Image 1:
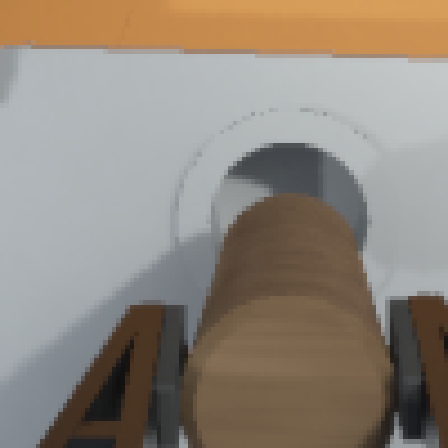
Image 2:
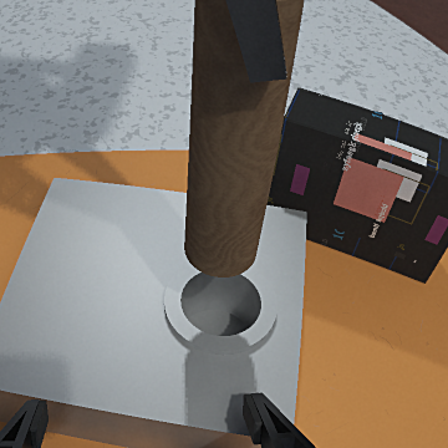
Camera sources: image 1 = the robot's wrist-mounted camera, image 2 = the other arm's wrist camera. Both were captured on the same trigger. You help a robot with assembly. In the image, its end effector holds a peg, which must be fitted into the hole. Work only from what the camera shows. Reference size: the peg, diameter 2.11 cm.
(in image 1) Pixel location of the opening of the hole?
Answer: [289, 221]

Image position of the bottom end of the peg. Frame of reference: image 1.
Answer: [290, 261]

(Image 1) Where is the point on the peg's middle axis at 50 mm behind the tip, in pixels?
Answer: [289, 330]

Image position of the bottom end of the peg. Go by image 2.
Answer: [220, 252]

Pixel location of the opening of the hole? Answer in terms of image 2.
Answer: [221, 301]

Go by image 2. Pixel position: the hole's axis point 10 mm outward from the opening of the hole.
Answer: [224, 283]

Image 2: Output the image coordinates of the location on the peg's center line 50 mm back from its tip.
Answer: [237, 112]

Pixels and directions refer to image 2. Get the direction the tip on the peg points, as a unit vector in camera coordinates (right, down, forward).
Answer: [0.01, 0.52, 0.86]

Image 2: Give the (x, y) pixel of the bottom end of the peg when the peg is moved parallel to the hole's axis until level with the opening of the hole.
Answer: [213, 300]

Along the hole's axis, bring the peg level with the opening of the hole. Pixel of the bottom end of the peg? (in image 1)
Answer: [288, 236]

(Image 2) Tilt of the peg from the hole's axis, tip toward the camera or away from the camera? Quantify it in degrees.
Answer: toward, 1°
